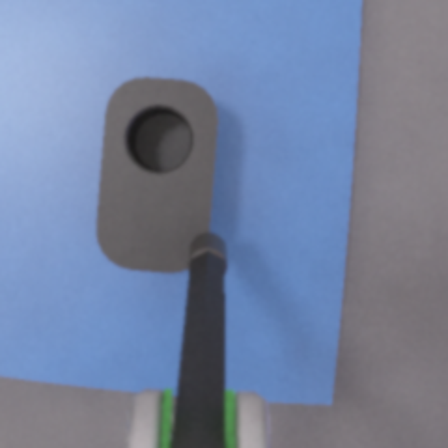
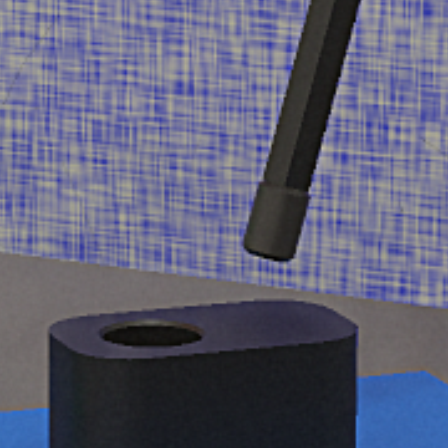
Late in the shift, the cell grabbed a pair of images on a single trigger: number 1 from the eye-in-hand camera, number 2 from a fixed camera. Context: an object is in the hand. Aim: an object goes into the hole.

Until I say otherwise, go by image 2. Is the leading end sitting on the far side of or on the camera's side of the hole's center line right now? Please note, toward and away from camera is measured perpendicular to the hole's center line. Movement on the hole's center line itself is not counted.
Far side
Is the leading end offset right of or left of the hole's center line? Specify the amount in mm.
Right, 19.8 mm
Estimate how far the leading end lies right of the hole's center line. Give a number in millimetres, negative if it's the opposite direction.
19.8
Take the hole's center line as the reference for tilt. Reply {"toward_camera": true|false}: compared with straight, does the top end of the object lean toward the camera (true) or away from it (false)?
{"toward_camera": false}
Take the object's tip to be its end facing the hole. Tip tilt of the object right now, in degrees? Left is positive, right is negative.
+14.5°
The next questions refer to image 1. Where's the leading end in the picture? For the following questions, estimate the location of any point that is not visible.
(208,248)
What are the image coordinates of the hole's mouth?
(158,139)
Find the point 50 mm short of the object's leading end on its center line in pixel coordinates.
(203,339)
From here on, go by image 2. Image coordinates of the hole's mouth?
(151,333)
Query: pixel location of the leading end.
(266,256)
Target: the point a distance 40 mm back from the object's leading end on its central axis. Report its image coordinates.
(326,36)
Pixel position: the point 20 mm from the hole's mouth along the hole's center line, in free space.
(152,219)
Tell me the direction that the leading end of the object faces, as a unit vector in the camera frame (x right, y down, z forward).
[-0.26, 0.95, 0.18]
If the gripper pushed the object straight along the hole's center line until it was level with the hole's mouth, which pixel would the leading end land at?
(266,299)
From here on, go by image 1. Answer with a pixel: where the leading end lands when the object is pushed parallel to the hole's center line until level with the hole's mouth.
(208,245)
